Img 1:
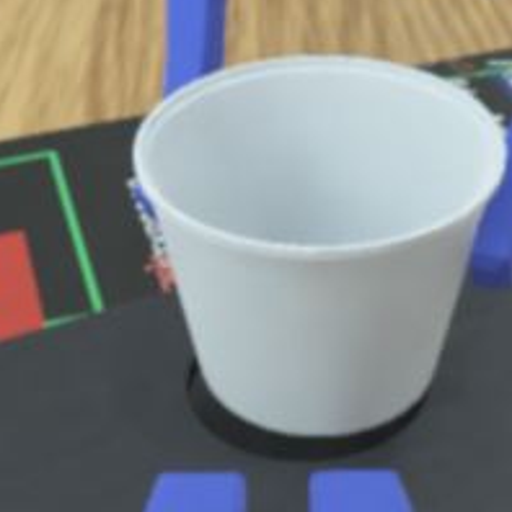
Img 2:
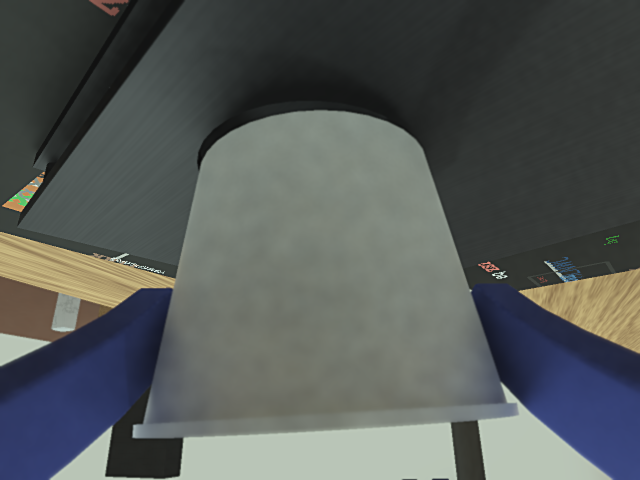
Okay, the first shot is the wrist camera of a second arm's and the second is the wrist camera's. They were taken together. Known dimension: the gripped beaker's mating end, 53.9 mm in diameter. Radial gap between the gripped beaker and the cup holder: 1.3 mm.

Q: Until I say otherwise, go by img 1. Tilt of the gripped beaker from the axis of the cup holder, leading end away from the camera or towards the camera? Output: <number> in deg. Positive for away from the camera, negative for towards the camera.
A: 2
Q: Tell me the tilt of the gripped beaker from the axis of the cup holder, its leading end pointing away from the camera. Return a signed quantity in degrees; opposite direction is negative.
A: 2
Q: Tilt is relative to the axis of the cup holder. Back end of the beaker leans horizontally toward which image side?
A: Right
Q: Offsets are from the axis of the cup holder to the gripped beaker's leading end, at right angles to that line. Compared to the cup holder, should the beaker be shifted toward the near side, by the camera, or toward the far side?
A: Toward the near side, 3.5 mm.
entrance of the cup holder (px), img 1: [307, 376]
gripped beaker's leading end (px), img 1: [317, 352]
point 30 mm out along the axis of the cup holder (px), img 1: [303, 269]
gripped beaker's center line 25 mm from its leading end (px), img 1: [318, 266]
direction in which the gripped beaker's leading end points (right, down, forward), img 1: [0.02, 0.73, 0.68]
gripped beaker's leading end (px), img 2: [314, 180]
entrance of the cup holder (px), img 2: [310, 175]
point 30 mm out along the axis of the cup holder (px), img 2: [310, 287]
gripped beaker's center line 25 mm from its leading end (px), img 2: [319, 278]
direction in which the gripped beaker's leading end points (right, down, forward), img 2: [-0.05, -0.94, 0.34]
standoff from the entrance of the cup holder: 4.1 mm
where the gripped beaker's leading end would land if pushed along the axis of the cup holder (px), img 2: [314, 166]
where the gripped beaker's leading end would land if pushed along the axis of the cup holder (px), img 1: [318, 366]
